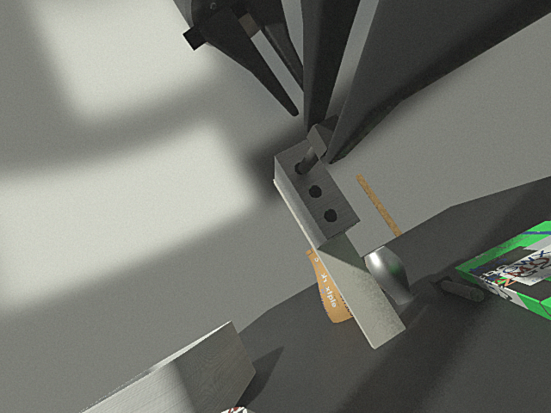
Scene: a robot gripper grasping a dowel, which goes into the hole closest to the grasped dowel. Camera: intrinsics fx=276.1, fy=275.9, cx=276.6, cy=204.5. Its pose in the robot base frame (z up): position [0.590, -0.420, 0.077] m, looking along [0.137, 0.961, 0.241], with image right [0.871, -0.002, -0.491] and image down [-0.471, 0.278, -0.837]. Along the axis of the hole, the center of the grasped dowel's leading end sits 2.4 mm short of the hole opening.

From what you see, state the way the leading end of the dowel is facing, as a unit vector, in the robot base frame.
[0.00, 0.98, 0.19]

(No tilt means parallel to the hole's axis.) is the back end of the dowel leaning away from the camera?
no

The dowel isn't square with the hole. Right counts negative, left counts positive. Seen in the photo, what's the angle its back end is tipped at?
-7°

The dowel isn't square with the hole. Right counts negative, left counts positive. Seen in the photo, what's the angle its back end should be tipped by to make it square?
7°

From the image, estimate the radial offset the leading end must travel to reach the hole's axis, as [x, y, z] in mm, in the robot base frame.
[-1.5, 0.0, 1.6]
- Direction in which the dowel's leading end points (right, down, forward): [-0.09, 0.12, 0.99]

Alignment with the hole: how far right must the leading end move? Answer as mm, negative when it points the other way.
-2.2

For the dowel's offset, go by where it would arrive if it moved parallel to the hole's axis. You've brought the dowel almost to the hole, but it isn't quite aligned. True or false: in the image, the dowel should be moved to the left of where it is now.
True
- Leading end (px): (304, 168)

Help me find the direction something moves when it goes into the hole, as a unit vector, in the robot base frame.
[0.00, 1.00, 0.00]
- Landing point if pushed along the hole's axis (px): (303, 169)
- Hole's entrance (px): (300, 168)
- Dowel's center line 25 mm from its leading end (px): (311, 157)
